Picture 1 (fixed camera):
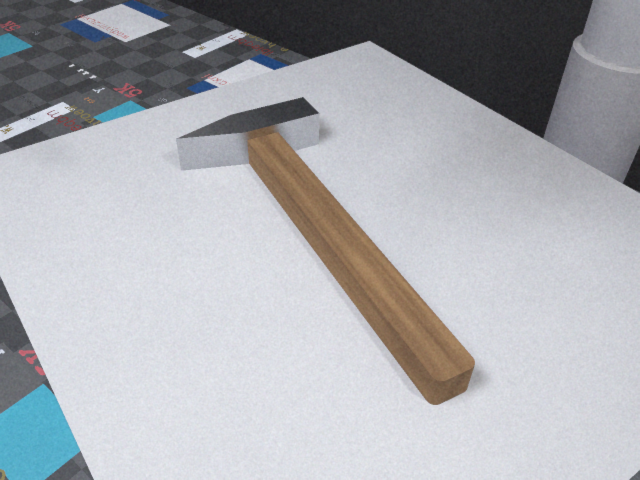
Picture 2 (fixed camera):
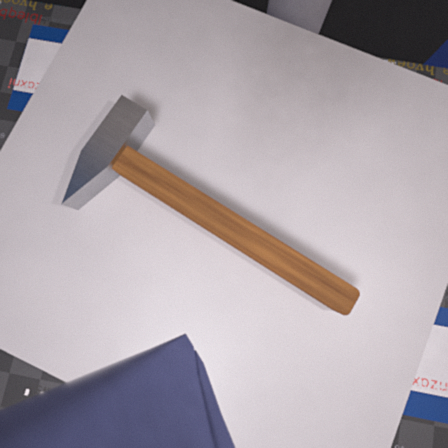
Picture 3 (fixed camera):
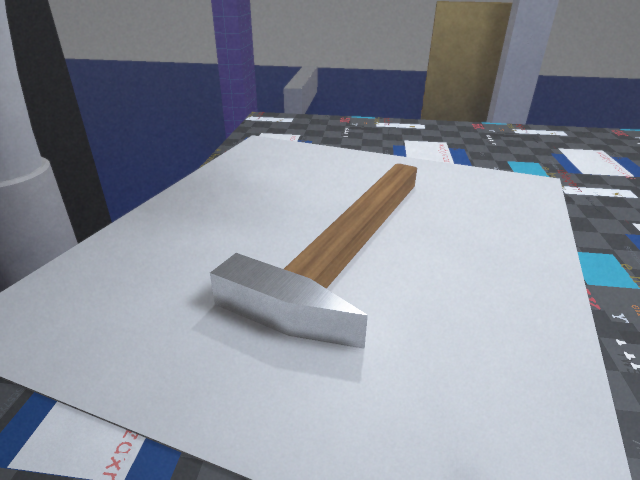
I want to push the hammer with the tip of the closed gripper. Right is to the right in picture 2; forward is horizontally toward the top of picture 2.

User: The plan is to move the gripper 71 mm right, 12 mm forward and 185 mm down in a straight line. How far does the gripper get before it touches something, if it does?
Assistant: About 191 mm
